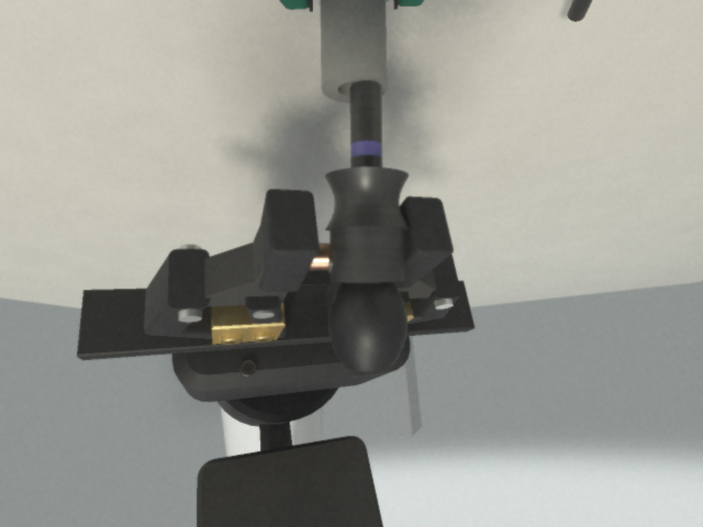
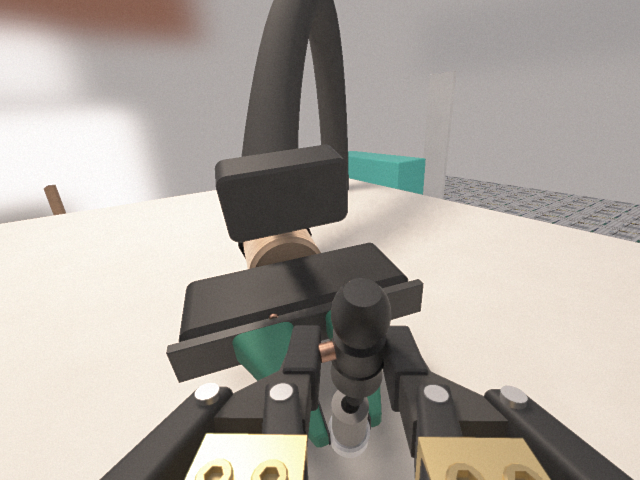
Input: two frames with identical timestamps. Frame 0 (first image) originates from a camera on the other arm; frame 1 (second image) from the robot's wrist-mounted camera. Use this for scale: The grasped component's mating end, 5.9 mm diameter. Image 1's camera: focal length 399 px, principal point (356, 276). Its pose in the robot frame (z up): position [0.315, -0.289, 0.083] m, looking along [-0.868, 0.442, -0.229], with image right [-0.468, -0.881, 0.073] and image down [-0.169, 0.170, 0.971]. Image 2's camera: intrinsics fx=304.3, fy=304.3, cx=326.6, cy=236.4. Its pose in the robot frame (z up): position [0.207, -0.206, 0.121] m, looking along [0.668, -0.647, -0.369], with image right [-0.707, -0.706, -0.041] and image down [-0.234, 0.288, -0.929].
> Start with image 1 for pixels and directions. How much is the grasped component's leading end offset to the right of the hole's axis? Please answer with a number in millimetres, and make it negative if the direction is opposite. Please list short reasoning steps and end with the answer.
Leading end at (365, 87), hole at (354, 89)
Gap along the axis ≈ 0.2 mm
Pushed straight in, it lands at (365, 85)
Its miss has a component of 11.7 px right
Scale that way ≈ 5.36 px/mm
Offset = 11.7 / 5.36 = 2.2 mm
Answer: 2.2
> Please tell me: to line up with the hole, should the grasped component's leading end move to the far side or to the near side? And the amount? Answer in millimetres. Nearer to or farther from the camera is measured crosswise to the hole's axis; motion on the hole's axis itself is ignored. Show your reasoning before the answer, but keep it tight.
Image 1: leading end at (365, 87), hole at (354, 89)
Image 2: leading end at (354, 397), hole at (350, 404)
Let g be the gap along the axis, d the offset away from image 1's camera, and s the offset to the right in image 1
s ≈ 2.2 mm
In image 1 it looks -0.4 mm out along the axis: 0.91 g + 0.41 d - 0.01 s = -0.4
In image 2 it looks 2.1 mm out along the axis: 0.43 g - 0.82 d + 0.38 s = 2.1
Solving: g = 0.2 mm, d = -1.4 mm
Answer: 1.4 mm to the far side
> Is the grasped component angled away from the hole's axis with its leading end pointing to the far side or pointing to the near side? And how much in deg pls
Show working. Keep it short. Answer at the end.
Leading end at (365, 87)
50 mm back along its center line: (368, 355)
If it were straight, that would be at (369, 356)
The difference has a component of 1.3 px to the far side
At about 1.14 px/mm, that's 1.3 / 1.14 = 1.1 mm
Its rear end leans asin(1.1 / 50) = 1° that way, so its leading end points to the near side
Answer: 1 degree to the near side
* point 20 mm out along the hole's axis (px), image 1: (355, 195)
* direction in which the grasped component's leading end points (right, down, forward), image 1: [-0.01, -1.00, -0.04]
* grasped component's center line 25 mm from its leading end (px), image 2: (357, 356)
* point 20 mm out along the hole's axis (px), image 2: (351, 370)
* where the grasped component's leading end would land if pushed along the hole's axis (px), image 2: (354, 397)
